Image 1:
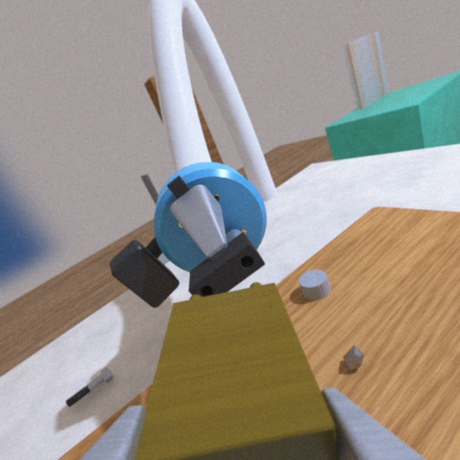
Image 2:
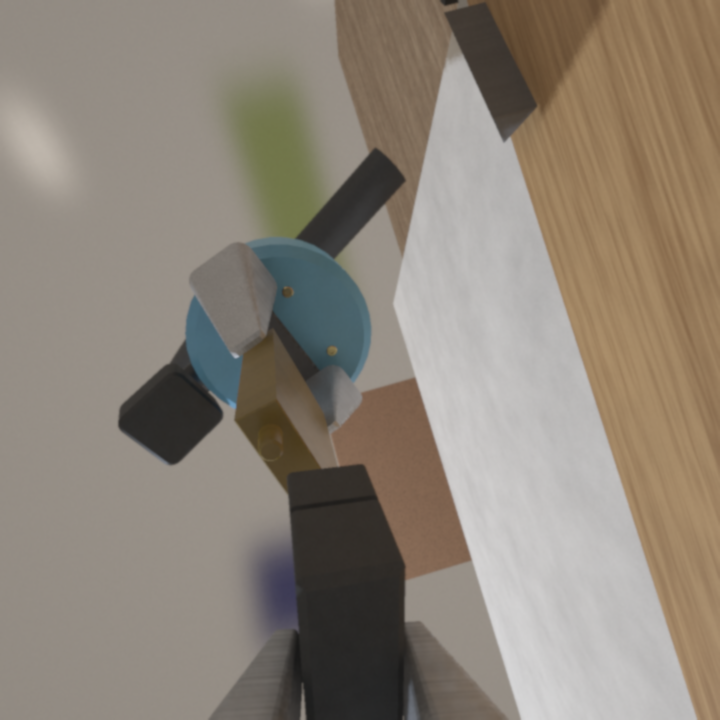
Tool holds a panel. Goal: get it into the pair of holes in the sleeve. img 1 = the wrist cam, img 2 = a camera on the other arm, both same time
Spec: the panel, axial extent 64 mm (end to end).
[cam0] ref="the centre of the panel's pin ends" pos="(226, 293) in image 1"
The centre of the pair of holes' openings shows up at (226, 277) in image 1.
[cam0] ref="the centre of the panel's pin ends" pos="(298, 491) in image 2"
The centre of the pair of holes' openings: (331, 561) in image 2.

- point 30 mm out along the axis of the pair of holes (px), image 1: (234, 309)
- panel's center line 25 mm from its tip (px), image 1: (228, 333)
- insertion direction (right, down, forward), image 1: [-0.11, -0.26, 0.96]
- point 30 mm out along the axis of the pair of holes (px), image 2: (314, 473)
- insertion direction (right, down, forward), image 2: [0.20, 0.29, -0.94]
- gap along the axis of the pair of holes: 23 mm
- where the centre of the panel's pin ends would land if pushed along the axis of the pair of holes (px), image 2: (307, 565)
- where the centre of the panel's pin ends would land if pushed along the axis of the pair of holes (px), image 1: (221, 270)
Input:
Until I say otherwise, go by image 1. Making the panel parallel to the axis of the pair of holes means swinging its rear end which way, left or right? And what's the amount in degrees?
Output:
3.6 deg right
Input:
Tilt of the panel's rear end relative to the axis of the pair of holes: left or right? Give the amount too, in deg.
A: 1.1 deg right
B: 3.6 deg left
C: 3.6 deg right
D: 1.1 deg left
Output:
B
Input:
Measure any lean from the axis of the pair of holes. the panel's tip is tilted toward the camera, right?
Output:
yes
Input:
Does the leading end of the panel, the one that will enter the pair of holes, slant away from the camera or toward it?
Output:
toward
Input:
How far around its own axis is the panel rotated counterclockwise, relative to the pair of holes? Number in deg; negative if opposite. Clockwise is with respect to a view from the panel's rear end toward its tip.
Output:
-25.1
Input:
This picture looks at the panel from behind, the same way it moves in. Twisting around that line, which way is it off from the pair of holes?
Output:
Clockwise.
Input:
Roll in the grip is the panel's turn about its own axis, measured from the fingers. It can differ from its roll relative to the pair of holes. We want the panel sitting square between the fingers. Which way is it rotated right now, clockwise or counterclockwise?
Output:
Right now it's rotated counterclockwise, by 8.0°.
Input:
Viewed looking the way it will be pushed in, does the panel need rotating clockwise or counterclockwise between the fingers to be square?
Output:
clockwise
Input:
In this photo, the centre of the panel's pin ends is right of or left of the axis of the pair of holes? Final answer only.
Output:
left
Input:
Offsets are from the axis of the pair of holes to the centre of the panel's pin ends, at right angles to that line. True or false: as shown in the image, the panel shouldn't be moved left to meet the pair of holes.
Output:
True
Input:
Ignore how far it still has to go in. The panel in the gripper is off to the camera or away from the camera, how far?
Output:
To the camera, 4 mm.
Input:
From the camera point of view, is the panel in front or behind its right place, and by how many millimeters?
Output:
In front, 4 mm
